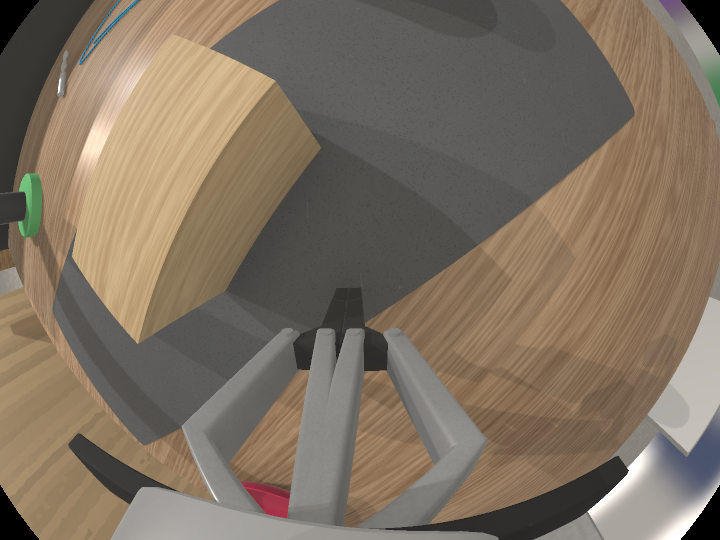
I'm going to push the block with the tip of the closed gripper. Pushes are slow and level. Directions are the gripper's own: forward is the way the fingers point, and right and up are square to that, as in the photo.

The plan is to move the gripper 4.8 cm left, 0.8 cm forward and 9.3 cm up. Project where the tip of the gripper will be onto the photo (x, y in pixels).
(263, 142)

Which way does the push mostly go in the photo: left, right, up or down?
up

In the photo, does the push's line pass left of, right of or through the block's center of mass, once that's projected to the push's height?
Right of it

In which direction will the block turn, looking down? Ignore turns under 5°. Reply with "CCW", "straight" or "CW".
CCW

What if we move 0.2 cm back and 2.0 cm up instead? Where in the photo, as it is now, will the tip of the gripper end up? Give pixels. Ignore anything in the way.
(347, 265)
